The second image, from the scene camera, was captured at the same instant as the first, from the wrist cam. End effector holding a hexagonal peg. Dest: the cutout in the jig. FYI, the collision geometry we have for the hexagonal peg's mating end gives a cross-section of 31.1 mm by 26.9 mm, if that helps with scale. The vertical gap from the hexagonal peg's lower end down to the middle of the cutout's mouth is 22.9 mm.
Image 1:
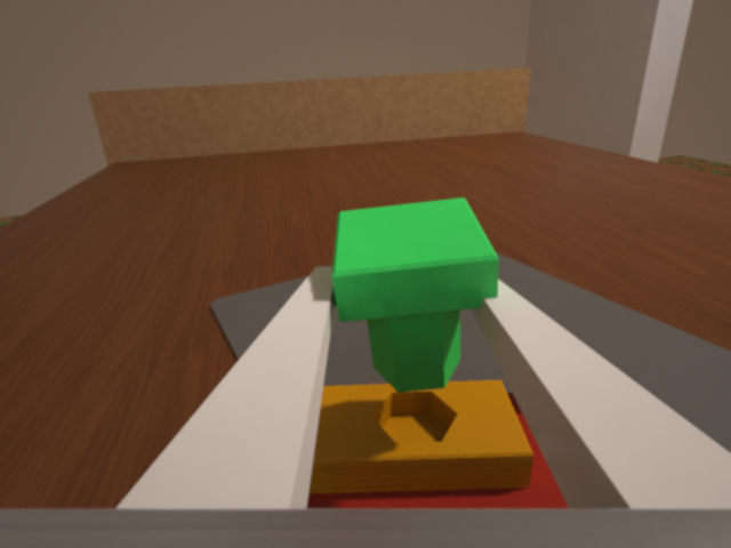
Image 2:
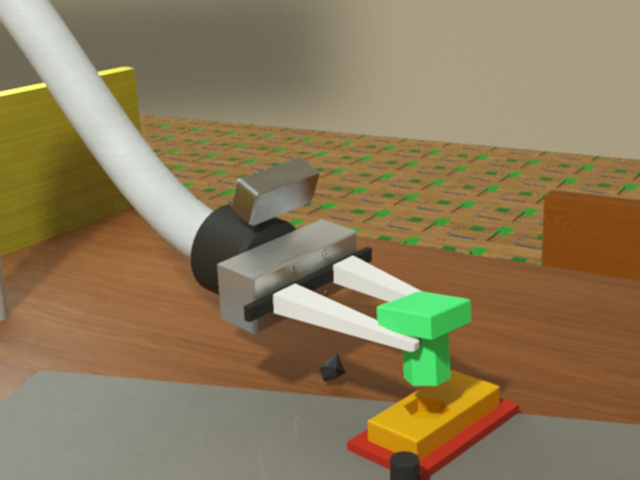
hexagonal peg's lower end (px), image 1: [416, 363]
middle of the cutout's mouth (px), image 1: [415, 415]
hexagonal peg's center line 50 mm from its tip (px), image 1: [407, 237]
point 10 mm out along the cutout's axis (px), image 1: [415, 393]
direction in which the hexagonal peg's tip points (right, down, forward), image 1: [0.12, 0.85, 0.51]
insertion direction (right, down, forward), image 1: [0.05, 0.91, 0.42]
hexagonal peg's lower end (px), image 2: [427, 378]
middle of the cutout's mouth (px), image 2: [427, 407]
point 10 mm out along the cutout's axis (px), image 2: [427, 394]
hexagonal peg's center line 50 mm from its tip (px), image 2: [423, 306]
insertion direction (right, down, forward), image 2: [0.04, 0.95, 0.32]
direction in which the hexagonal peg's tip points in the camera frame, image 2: [0.07, 0.98, 0.21]
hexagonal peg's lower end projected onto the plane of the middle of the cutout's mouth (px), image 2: [427, 408]
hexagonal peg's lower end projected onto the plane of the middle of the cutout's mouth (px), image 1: [416, 414]

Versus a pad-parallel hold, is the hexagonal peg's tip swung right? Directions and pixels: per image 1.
yes

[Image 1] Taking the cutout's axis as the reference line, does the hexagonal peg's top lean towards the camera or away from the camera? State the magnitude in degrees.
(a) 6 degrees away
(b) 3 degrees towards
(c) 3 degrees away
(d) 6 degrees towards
d

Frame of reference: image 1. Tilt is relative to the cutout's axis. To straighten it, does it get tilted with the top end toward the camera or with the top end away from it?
Top away

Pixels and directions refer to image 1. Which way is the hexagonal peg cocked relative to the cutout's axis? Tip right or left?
right

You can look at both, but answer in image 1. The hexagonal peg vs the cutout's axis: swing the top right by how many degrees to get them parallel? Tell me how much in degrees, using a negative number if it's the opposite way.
3
